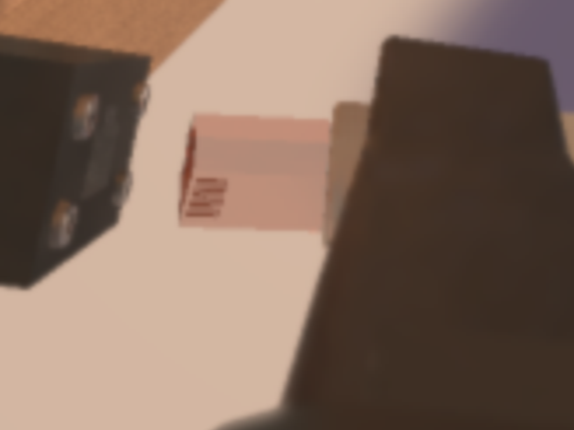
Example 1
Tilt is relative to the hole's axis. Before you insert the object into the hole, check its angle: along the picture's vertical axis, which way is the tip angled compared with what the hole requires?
Down
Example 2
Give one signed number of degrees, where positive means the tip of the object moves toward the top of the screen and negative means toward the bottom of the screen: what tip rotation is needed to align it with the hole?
5
